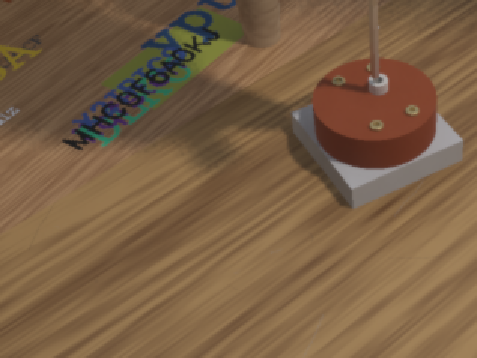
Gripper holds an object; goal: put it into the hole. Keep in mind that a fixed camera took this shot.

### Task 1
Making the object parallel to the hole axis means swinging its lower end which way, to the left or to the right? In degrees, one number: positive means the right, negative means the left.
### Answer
1

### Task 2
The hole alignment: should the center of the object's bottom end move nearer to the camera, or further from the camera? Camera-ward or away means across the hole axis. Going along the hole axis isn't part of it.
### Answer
Further

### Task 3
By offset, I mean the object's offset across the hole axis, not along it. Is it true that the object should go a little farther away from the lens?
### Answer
Yes

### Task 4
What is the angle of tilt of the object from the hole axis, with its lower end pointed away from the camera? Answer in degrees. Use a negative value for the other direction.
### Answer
4

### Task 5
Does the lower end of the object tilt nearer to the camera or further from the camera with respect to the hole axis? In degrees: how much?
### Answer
4° further

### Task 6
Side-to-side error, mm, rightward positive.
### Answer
-1 mm

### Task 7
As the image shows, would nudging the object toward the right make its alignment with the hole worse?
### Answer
No

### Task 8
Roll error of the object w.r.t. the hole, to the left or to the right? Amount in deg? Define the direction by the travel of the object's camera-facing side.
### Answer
Unclear from this view: somewhere between 45° left and 10° right. A closer look or another angle would help.
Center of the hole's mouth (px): [378, 79]
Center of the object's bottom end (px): [375, 75]
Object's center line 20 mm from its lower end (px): [373, 38]
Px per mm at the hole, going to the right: 2.5
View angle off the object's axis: 46°
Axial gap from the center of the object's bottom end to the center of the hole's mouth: 0.005 m
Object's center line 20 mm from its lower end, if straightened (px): [373, 36]
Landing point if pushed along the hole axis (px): [375, 84]
